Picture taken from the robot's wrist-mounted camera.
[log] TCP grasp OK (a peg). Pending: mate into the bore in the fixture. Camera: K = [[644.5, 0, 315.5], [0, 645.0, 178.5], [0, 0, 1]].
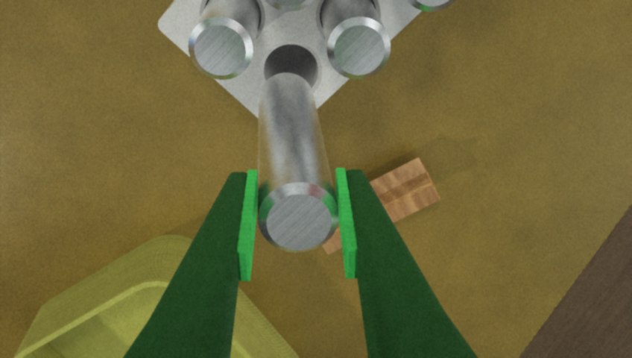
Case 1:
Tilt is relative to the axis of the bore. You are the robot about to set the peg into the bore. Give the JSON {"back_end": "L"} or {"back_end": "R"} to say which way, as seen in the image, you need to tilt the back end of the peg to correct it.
{"back_end": "L"}
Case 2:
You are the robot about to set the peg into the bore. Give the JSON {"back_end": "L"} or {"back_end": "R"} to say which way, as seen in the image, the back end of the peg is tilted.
{"back_end": "R"}
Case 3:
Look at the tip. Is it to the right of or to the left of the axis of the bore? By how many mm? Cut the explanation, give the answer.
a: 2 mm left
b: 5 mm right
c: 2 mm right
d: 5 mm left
a
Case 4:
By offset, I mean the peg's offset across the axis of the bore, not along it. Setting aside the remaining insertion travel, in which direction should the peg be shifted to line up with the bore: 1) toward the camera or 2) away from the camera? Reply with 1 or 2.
1
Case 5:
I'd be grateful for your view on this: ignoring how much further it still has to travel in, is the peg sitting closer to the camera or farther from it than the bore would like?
farther
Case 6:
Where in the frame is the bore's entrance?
[291, 72]
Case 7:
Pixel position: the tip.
[285, 97]
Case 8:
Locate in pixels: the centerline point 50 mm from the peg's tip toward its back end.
[293, 164]
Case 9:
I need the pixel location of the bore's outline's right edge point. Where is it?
[318, 73]
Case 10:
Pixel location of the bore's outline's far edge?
[290, 98]
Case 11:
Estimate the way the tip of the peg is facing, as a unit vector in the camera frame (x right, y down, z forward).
[-0.08, -0.45, 0.89]
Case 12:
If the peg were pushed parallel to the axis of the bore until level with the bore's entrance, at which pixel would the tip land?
[286, 81]
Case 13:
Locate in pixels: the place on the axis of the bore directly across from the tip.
[290, 87]
